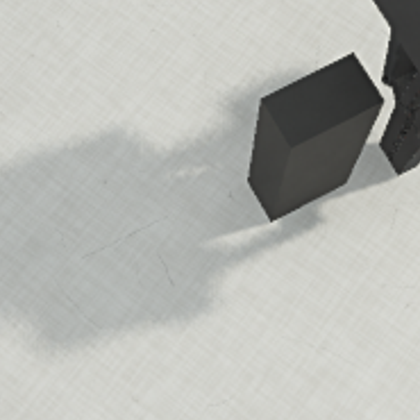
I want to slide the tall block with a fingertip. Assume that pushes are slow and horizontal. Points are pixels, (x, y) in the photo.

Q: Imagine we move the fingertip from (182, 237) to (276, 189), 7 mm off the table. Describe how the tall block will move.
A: It slides along with almost no turn.

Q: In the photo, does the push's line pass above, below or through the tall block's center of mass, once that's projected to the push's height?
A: Through it

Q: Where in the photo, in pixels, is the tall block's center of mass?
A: (308, 145)
